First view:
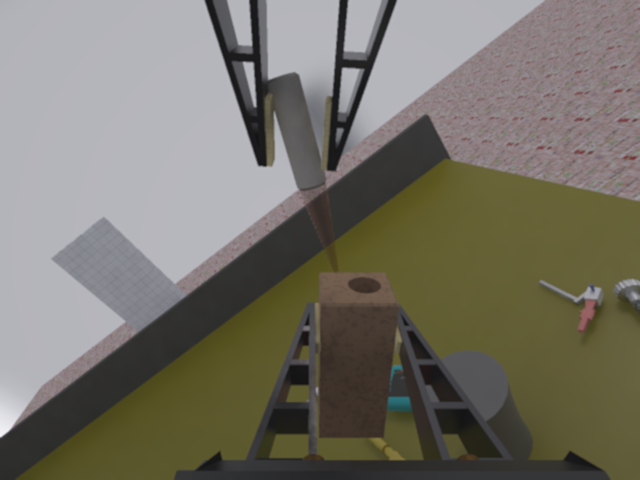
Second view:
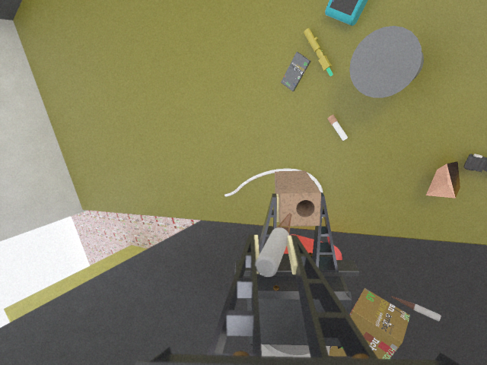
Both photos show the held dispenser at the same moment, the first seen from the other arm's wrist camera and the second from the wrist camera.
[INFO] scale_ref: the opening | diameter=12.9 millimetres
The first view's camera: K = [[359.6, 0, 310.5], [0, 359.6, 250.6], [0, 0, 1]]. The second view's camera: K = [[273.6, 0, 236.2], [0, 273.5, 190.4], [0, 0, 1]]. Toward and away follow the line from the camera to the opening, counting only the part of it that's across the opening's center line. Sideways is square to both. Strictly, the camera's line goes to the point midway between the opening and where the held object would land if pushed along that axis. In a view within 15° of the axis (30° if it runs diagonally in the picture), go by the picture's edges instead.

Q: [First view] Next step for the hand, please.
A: Swing the held dispenser's tail end 16° right, pivoting on its tip. Shift the held dispenser 11.1 mm right and 2.8 mm away from the camera. Then slide it straight in.
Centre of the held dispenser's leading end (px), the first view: (336, 271)
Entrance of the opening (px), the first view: (364, 284)
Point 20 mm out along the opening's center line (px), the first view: (367, 237)
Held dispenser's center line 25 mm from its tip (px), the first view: (319, 210)
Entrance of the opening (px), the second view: (305, 208)
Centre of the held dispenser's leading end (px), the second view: (290, 214)
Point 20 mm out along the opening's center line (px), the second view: (310, 219)
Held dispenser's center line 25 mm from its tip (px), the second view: (283, 229)
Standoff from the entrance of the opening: 6.8 mm
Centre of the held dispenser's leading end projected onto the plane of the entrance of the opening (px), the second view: (289, 210)
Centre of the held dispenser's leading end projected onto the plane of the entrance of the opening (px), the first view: (335, 286)
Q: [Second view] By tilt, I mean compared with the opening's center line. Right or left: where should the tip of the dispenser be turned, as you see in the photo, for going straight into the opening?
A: left
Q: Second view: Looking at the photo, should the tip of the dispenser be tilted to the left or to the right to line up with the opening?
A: To the left.
